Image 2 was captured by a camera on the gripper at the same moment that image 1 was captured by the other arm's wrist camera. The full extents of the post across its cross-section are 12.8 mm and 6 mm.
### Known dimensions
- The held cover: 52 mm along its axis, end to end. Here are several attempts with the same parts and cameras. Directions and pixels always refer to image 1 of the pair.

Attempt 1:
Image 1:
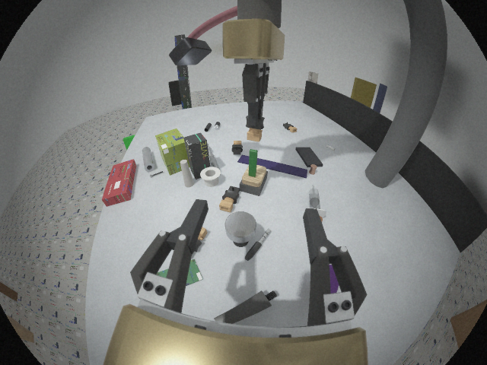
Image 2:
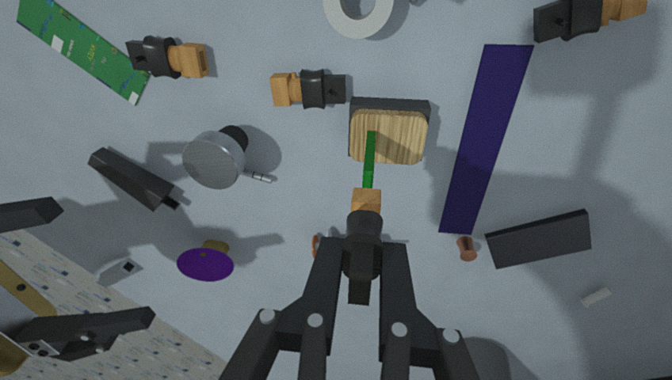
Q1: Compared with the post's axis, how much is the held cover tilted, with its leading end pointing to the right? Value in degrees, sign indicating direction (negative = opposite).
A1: 0.0
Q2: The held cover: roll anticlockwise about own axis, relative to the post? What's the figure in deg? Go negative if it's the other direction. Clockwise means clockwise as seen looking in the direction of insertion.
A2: 0.0
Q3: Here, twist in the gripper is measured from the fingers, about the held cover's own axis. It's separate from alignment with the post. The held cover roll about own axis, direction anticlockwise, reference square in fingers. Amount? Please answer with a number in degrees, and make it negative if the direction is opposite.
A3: 0.0
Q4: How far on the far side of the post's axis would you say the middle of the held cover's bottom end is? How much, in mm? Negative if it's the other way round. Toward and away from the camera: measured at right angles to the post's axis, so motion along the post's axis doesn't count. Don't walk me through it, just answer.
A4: 0

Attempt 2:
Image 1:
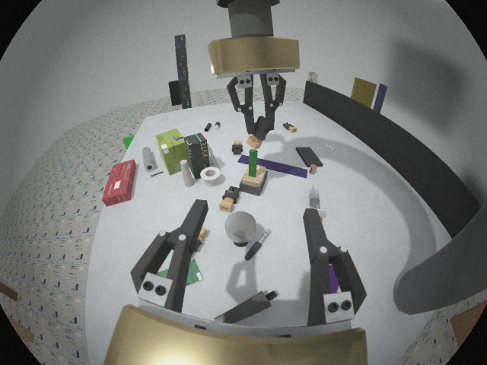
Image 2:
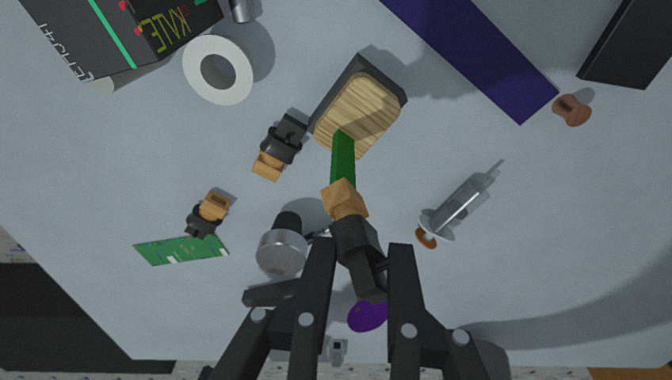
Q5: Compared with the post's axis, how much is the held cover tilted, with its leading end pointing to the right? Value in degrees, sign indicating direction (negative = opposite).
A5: -18.2
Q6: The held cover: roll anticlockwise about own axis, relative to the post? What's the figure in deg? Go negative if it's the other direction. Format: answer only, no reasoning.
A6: -24.0
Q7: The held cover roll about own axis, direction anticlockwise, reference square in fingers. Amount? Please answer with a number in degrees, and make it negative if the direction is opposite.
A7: +27.1
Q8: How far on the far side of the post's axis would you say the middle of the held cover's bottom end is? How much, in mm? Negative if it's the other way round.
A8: +4

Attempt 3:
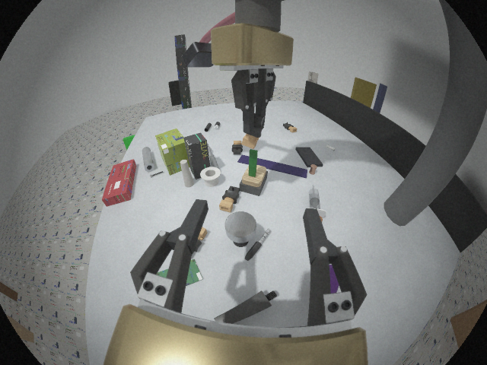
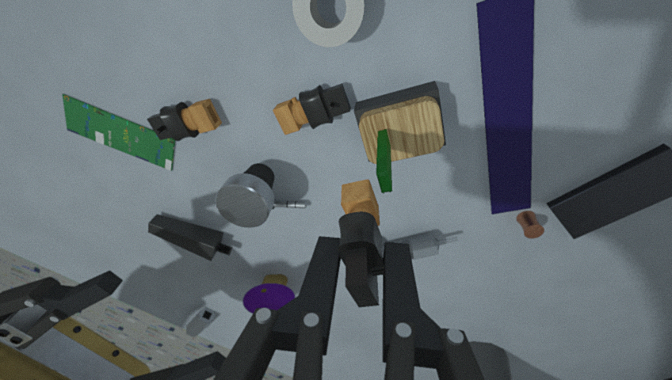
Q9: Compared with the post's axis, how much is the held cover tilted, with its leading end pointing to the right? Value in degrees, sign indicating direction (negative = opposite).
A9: -11.9
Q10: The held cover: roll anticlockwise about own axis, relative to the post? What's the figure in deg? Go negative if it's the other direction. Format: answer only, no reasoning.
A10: -0.3
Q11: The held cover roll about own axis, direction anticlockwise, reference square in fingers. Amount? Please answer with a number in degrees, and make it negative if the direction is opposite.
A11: +17.4
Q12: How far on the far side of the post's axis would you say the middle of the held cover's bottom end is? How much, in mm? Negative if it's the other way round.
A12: -9
